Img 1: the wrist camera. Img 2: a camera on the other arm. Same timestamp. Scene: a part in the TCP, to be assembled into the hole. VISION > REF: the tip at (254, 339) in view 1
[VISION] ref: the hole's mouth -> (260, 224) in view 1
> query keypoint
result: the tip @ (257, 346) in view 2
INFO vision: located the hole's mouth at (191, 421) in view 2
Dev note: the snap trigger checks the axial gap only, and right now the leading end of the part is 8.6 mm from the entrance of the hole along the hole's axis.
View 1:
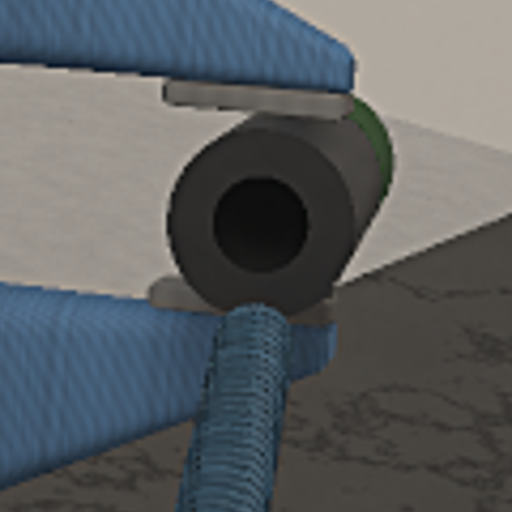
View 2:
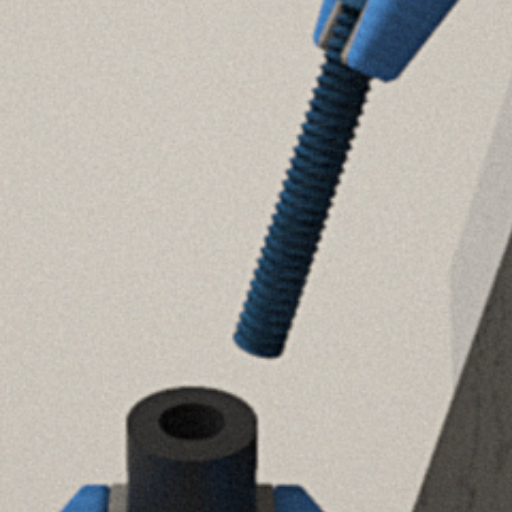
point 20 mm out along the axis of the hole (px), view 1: (224, 263)
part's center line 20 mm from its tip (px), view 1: (227, 483)
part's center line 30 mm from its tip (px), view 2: (342, 87)
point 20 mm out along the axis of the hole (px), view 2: (191, 254)
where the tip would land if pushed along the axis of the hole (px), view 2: (255, 415)
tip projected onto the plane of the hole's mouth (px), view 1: (269, 319)
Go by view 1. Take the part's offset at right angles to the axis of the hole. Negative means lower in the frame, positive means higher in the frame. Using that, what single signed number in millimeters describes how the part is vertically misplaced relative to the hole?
-7.1 mm
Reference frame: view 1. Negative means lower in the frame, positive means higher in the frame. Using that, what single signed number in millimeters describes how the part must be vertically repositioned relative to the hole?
+7.1 mm
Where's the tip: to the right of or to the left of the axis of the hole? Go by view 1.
right
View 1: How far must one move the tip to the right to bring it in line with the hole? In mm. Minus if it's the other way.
-0.6
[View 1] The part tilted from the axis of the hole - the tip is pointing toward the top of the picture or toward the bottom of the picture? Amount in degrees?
up, 16 degrees
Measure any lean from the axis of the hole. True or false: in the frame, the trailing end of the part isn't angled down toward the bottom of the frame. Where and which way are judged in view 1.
False
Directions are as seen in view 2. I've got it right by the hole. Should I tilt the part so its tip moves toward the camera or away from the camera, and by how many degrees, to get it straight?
Tip away from the camera, 4°
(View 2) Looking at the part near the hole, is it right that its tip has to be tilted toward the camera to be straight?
No
